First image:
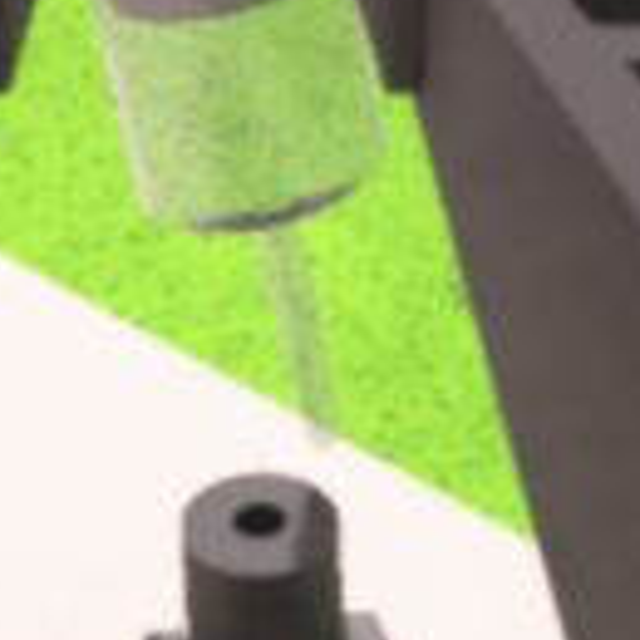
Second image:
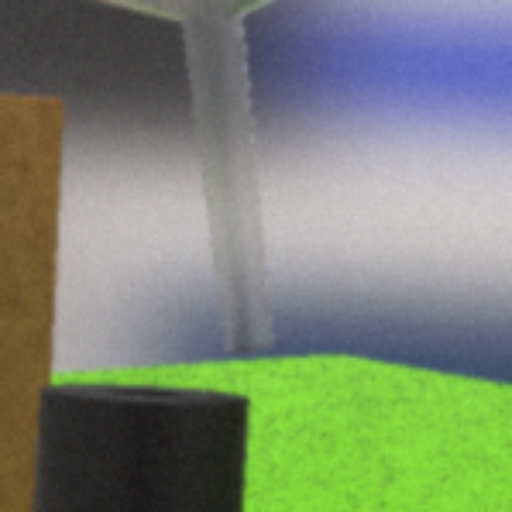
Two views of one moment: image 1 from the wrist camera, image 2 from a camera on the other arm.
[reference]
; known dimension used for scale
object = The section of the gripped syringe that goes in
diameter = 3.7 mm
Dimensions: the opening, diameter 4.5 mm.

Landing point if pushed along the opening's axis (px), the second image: (247, 391)
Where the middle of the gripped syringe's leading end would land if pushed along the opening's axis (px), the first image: (327, 469)
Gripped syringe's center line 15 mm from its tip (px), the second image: (222, 109)
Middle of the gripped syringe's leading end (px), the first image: (325, 437)
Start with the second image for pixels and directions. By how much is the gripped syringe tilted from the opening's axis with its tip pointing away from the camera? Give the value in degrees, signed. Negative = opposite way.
+2.3
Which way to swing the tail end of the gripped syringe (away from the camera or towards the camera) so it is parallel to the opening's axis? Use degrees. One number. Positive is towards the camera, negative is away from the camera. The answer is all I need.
-2.3
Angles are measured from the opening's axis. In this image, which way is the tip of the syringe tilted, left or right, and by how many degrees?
Right, 10.0 degrees
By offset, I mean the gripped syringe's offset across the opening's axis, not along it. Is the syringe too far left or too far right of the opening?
right
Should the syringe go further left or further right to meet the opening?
left
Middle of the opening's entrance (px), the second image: (146, 393)
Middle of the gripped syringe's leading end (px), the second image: (249, 348)
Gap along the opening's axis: 3 mm
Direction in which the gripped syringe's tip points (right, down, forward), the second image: [0.11, 0.99, 0.04]
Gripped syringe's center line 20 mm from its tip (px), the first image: (272, 208)
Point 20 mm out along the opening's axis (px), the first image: (248, 268)
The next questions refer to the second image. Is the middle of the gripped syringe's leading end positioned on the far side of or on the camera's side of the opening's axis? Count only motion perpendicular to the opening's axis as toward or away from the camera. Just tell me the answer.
Far side
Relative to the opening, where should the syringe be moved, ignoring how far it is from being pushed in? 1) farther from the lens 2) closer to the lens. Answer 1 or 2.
2
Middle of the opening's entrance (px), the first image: (259, 520)
